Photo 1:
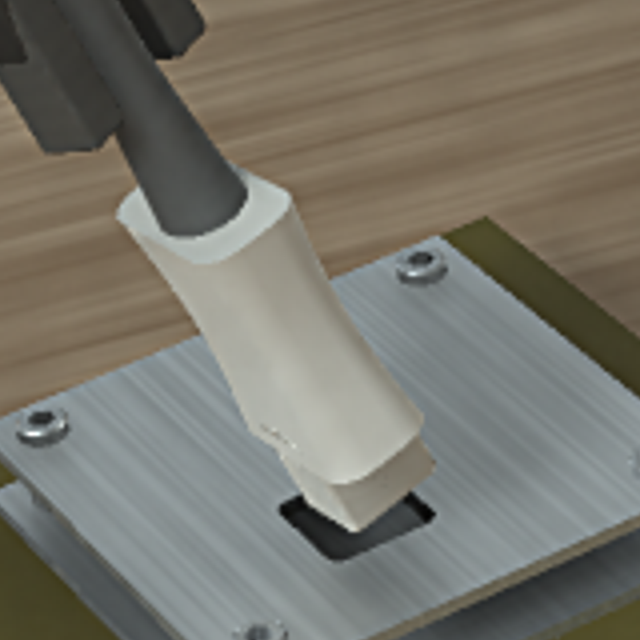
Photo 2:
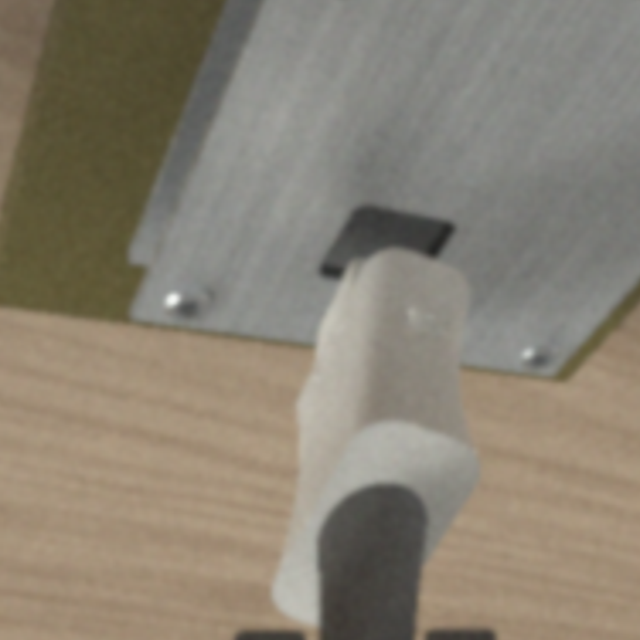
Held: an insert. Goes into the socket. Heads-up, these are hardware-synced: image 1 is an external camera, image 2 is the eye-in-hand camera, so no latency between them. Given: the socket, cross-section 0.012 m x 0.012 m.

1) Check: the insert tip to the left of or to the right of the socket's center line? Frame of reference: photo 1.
Right
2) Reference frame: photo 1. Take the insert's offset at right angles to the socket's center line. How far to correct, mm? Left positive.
2.3 mm
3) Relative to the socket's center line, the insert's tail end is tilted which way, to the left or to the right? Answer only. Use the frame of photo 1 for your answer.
Left
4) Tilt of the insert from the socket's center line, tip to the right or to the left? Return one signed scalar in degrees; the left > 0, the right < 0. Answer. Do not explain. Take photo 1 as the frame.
-21
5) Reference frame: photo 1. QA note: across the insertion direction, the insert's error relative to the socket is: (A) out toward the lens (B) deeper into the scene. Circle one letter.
A
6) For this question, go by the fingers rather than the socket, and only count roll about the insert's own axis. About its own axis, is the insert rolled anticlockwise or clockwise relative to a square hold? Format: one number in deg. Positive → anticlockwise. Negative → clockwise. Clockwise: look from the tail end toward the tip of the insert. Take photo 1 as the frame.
-25
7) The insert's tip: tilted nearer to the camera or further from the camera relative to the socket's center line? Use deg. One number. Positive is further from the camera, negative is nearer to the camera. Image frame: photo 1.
-5
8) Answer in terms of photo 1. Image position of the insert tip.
[374, 487]
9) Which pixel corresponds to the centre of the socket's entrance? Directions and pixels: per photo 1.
[356, 512]
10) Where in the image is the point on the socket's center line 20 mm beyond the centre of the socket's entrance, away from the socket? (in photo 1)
[335, 357]
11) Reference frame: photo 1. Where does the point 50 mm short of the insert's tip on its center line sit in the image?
[147, 116]
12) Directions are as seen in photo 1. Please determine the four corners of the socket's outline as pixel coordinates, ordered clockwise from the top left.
[280, 507], [375, 465], [432, 517], [336, 560]
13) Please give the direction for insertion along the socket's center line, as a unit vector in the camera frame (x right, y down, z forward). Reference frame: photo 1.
[0.10, 0.88, 0.46]
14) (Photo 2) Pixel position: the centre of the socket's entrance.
[386, 250]
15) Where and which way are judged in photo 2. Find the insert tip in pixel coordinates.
[381, 310]
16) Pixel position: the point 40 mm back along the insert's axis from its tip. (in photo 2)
[371, 549]
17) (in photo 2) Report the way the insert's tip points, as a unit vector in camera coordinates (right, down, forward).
[-0.01, -0.60, 0.80]
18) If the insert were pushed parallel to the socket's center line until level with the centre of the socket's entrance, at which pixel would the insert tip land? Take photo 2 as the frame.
[374, 273]
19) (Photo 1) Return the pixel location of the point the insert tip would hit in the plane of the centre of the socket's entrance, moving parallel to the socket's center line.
[379, 530]
